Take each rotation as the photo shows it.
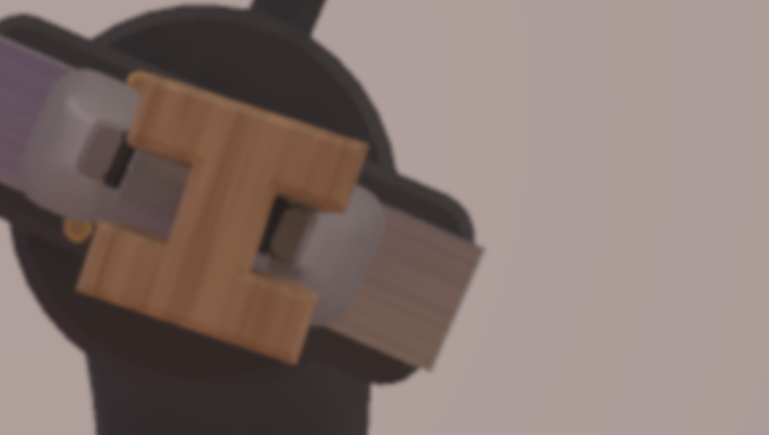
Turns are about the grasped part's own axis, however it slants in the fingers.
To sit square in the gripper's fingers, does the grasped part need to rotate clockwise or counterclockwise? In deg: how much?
Clockwise, 5°
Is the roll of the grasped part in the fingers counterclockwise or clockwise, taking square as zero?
Counterclockwise
